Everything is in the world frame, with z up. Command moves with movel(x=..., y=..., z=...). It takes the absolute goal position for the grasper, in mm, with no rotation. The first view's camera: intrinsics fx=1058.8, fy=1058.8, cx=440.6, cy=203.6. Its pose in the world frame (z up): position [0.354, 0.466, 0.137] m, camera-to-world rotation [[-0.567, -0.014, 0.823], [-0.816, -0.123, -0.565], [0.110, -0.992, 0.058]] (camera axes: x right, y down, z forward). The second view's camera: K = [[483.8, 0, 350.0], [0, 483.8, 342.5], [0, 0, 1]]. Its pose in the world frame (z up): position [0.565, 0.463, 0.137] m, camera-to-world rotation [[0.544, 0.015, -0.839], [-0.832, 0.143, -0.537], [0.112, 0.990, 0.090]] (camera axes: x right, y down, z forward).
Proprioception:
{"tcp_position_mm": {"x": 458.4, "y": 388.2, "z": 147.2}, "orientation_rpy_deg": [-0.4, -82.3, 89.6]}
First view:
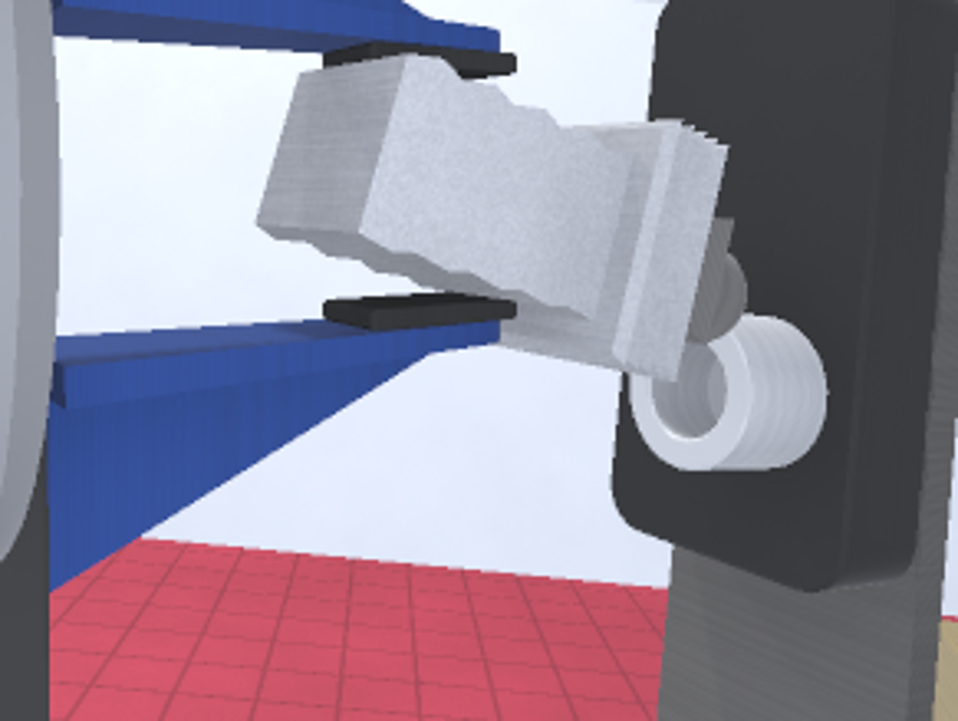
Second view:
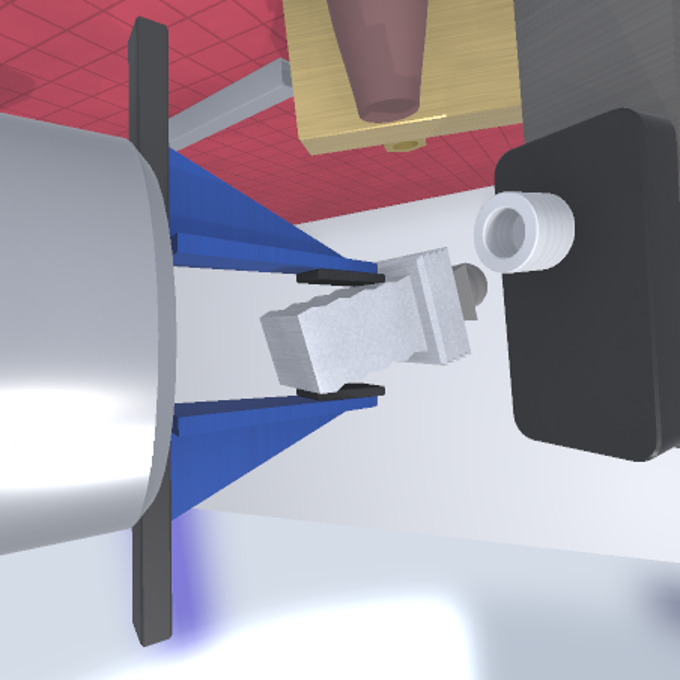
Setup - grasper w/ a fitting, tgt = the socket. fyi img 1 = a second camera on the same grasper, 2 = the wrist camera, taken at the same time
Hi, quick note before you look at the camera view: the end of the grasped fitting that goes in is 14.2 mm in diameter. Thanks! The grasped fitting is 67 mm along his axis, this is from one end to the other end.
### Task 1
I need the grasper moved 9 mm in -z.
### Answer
movel(x=458.4, y=388.2, z=138.2)
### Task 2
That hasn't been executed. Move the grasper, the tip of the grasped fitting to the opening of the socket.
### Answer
movel(x=467.0, y=382.3, z=133.1)
